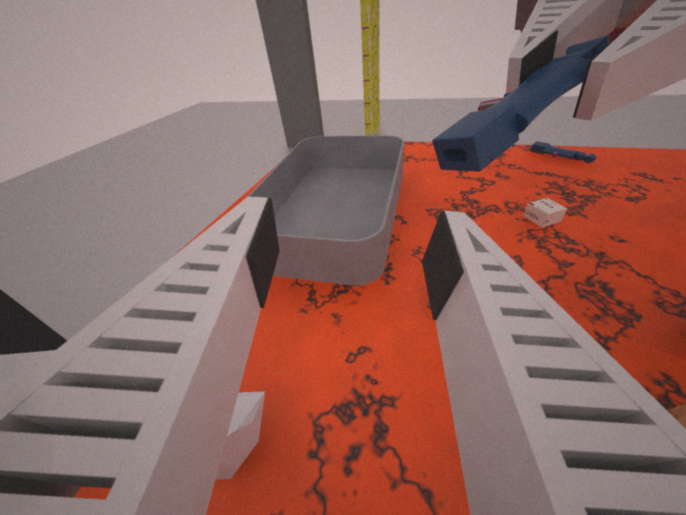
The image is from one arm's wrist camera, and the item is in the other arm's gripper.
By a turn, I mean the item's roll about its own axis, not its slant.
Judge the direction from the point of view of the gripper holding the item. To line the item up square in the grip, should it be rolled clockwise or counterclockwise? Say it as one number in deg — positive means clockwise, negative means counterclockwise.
-17
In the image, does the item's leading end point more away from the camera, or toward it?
toward
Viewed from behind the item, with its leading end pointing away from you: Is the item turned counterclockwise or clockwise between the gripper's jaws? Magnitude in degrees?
17° clockwise
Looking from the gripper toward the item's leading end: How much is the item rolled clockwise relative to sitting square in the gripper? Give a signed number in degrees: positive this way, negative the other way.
17
